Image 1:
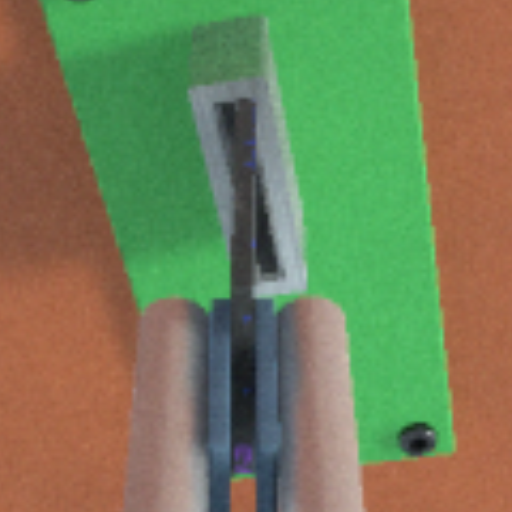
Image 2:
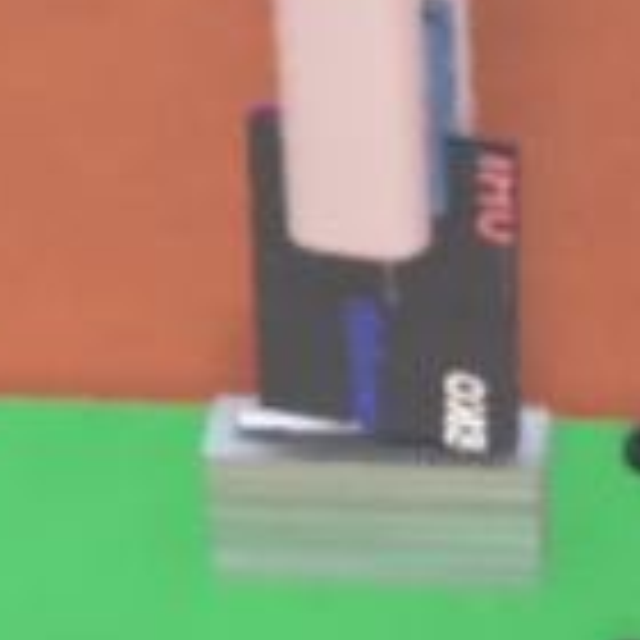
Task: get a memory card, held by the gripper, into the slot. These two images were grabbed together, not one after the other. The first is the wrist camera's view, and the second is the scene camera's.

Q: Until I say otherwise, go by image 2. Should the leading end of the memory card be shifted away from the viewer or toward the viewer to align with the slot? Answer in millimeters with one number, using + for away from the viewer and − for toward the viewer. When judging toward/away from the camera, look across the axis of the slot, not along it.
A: -0.3

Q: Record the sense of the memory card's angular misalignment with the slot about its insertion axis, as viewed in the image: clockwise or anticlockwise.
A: clockwise

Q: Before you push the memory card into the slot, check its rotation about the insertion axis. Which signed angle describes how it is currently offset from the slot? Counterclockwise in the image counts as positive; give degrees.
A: -10°

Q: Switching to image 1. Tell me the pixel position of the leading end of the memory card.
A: [246, 190]

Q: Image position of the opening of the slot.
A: [251, 196]

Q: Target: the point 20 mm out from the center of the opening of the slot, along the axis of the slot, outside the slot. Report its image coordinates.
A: [252, 312]

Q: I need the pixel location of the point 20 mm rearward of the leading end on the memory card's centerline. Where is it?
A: [243, 305]

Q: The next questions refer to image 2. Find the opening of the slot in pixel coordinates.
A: [376, 432]

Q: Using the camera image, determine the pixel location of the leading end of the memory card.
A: [388, 426]

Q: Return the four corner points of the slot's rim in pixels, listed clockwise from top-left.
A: [243, 418], [512, 428], [510, 446], [238, 436]

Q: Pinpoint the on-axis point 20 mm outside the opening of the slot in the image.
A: [367, 250]

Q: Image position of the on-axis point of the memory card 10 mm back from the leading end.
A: [386, 336]

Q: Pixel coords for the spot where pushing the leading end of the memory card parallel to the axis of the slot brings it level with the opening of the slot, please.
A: [388, 429]

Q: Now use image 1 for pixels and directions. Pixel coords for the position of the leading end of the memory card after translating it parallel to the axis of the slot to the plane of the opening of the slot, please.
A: [246, 189]

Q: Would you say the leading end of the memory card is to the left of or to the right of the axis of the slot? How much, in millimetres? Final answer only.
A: 0.6 mm left

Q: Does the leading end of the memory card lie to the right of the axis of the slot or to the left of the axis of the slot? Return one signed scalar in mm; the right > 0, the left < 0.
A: -0.6

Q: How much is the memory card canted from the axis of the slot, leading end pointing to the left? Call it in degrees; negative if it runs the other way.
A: -1
